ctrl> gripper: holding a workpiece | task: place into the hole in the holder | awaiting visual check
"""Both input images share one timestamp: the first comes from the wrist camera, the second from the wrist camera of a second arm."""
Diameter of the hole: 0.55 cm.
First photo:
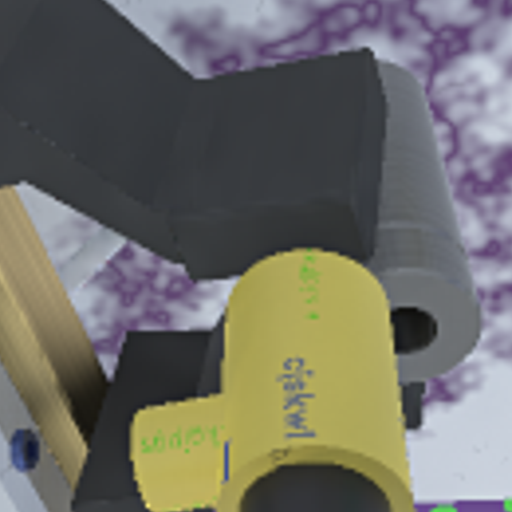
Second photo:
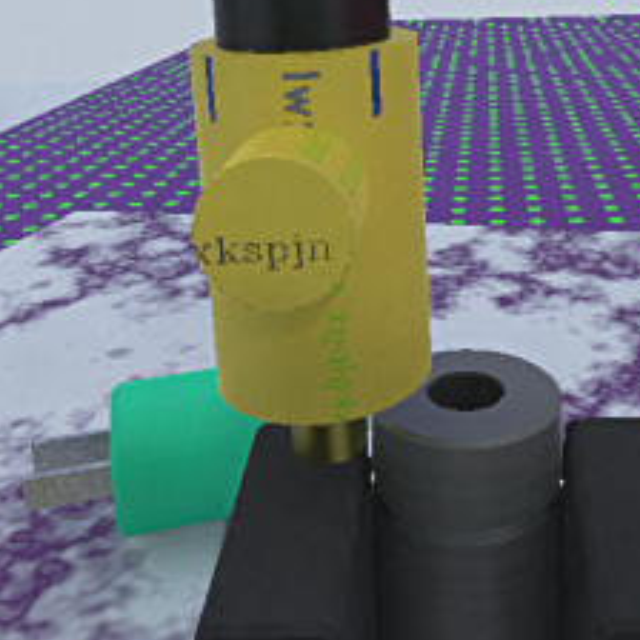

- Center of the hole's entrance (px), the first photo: (405, 330)
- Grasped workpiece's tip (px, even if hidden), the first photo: (305, 275)
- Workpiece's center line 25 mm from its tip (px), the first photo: (313, 490)
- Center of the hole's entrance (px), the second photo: (465, 390)
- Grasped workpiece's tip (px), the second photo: (331, 443)
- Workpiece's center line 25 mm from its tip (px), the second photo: (307, 75)
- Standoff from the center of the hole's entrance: 0.2 mm
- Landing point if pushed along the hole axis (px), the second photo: (331, 445)
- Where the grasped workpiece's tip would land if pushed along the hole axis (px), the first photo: (305, 274)
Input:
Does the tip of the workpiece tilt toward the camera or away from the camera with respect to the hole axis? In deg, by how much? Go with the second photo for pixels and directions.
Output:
Away, 1 degree
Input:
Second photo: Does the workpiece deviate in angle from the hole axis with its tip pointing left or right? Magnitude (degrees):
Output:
Right, 1 degree
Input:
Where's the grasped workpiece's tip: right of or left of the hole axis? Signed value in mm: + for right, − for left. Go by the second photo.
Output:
-9.5
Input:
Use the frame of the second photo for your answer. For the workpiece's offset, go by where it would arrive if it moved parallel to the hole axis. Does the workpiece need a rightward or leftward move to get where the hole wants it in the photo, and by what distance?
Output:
Rightward, 9.5 mm
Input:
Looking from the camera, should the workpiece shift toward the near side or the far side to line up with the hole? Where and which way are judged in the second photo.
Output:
Far side
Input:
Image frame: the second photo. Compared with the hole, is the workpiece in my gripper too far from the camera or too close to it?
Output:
It's too close to the camera.
